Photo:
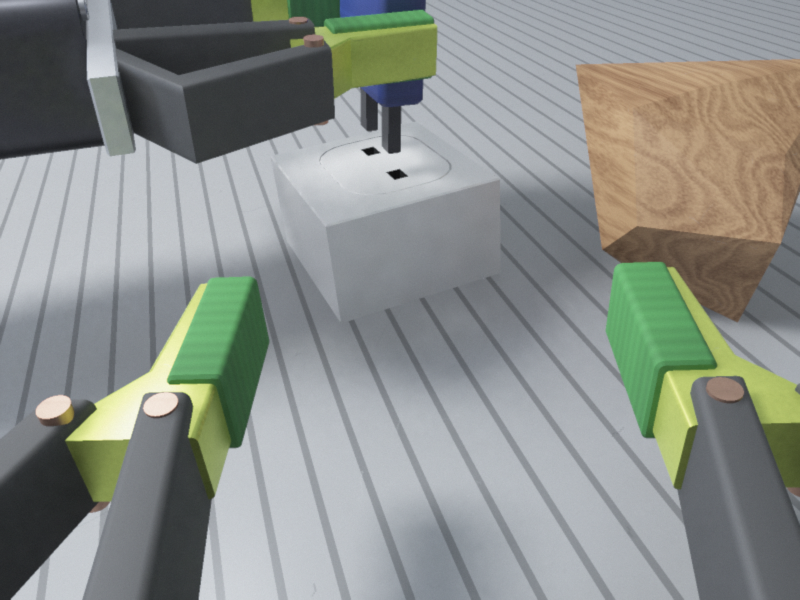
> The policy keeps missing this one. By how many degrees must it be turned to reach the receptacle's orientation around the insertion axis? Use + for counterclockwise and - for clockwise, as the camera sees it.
4°
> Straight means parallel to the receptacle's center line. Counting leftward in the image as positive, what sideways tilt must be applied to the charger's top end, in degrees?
6°
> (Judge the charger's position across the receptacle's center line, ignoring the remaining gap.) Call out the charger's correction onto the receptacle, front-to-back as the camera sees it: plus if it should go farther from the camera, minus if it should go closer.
-1 mm
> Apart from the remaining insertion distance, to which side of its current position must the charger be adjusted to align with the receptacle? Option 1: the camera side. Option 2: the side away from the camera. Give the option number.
1
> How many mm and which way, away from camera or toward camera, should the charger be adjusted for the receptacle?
1 mm toward the camera.
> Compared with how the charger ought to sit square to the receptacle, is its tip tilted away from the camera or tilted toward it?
Toward it
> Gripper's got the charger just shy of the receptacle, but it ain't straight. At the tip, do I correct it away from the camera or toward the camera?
Away
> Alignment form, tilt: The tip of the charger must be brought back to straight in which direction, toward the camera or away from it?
The tip must be brought back 2° away from the camera.
